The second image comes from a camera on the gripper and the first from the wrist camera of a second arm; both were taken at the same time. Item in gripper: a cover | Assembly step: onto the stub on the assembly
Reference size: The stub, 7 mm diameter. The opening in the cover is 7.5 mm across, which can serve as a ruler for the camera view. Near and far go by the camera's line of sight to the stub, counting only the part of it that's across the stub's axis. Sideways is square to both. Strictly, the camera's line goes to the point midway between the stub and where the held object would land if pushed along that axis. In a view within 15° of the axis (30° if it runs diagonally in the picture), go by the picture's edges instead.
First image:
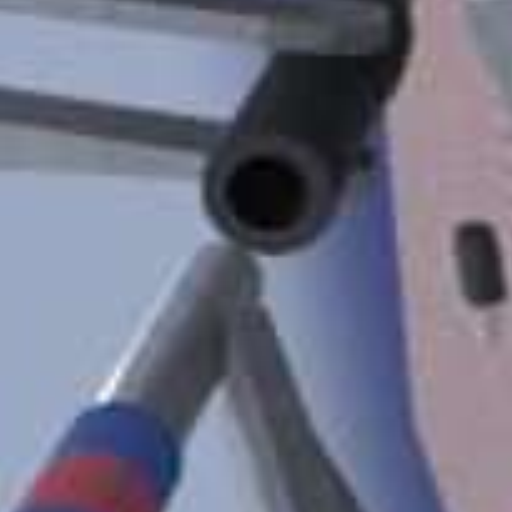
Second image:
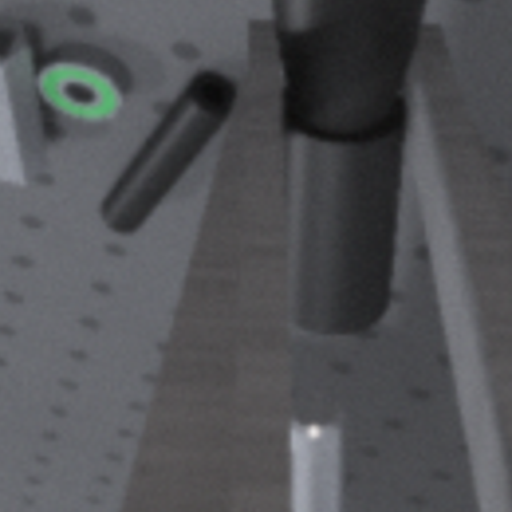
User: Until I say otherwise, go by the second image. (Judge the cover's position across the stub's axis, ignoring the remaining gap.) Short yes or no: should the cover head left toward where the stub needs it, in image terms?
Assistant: Yes
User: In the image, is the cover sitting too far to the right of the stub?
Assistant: Yes
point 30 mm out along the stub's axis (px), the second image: [313, 192]
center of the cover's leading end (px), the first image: [267, 193]
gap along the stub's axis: 16.2 mm
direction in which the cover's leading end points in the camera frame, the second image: [0.00, 0.85, 0.52]
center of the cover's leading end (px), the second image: [330, 295]
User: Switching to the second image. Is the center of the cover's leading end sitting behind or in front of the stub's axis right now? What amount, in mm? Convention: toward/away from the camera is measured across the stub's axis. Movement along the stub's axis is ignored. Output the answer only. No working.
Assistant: 0.4 mm behind
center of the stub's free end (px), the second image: [313, 408]
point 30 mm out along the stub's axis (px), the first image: [290, 163]
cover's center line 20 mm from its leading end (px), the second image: [339, 140]
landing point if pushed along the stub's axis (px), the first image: [229, 258]
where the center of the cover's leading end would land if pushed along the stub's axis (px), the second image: [330, 405]
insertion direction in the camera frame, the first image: [-0.33, 0.41, -0.85]
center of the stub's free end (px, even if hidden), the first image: [224, 278]
